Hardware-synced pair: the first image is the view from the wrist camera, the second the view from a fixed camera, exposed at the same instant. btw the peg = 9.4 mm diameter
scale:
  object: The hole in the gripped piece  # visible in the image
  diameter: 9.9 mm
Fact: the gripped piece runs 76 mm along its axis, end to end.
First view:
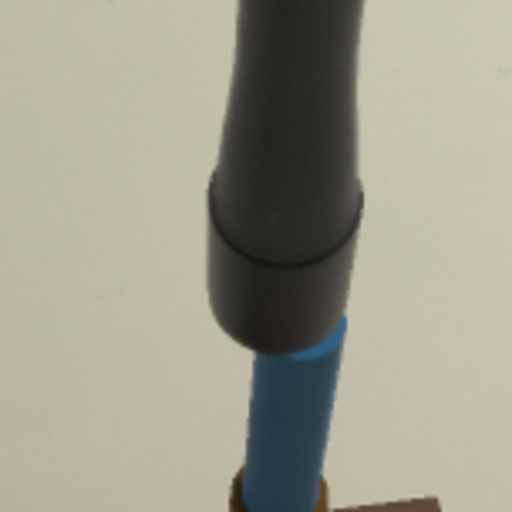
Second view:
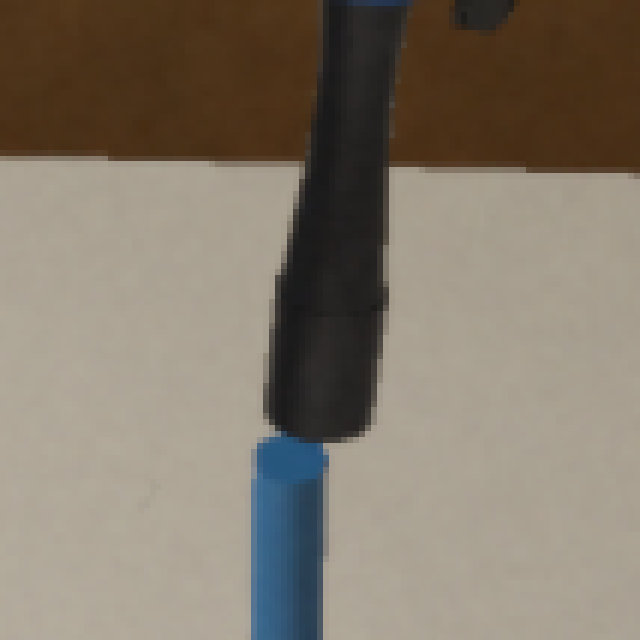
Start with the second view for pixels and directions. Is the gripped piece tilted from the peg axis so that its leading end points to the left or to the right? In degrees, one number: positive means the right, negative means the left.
-4

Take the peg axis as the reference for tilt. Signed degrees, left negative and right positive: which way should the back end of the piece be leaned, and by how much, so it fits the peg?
-4°
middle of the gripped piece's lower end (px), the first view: [278, 292]
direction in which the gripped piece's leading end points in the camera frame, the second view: [-0.11, 0.79, 0.61]

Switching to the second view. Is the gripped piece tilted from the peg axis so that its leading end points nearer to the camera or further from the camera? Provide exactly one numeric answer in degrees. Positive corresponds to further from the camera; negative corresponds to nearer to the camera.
-9

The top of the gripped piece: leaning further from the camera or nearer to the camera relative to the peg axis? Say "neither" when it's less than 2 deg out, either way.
further
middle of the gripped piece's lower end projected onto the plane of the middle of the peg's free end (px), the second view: [316, 454]
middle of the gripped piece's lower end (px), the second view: [317, 413]
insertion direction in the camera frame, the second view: [-0.03, 0.68, 0.73]
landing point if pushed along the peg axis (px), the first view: [273, 333]
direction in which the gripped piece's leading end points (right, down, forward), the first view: [0.00, 0.29, 0.96]
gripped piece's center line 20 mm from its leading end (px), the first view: [285, 190]
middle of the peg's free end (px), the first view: [302, 321]
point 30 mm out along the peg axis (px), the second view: [295, 277]
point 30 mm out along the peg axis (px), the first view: [327, 124]
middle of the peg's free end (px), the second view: [290, 457]
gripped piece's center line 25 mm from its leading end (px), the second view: [337, 243]
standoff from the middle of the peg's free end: 0.7 cm
